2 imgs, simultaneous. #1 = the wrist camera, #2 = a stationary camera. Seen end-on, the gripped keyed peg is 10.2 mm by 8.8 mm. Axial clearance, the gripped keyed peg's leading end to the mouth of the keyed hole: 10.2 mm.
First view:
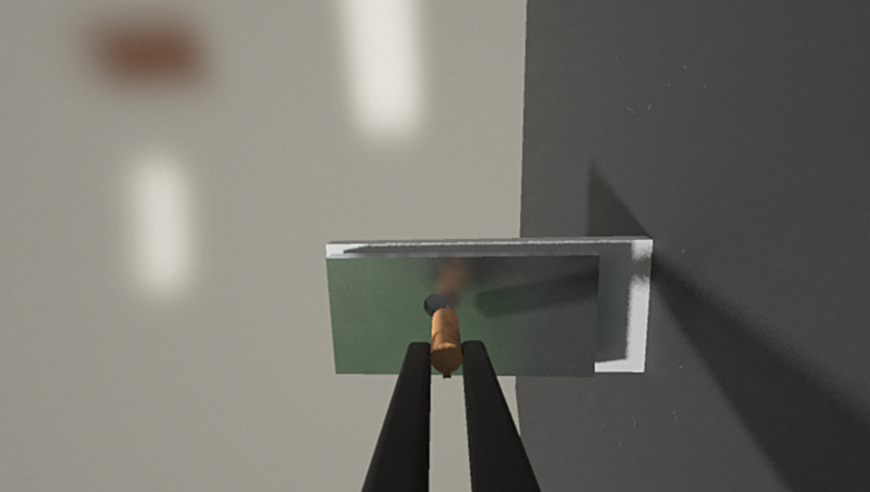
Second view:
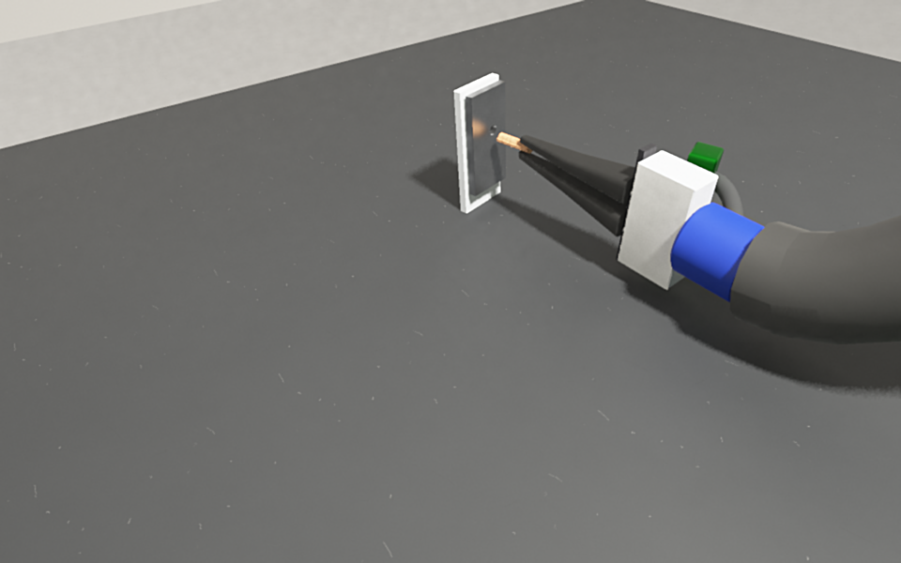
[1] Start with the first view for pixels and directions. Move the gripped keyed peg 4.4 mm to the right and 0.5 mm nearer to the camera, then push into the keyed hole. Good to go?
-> No. That move goes the wrong way. Tilt the gripped keyed peg's rear end 3.5 degrees to the left and 4.3 degrees further from the camera, pivoting on its tip. Move the gripped keyed peg 4.4 mm to the left and 0.5 mm nearer to the camera. Then guide it straight in.
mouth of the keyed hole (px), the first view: (435, 305)
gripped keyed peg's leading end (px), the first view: (445, 320)
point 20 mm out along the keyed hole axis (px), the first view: (430, 326)
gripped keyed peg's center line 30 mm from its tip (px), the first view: (446, 353)
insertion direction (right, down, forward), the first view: [0.09, -0.21, 0.97]
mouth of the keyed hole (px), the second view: (493, 129)
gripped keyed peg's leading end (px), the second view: (500, 137)
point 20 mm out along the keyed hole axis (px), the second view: (509, 135)
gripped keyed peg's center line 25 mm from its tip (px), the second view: (523, 145)
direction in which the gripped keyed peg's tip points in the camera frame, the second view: [-0.78, -0.41, 0.48]
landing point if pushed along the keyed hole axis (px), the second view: (492, 134)
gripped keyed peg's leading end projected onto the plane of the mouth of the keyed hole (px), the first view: (447, 309)
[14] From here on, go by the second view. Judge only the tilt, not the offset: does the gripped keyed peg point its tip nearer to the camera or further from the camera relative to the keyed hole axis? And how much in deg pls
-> nearer, 5.1 degrees
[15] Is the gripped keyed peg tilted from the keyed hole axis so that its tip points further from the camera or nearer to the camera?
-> nearer
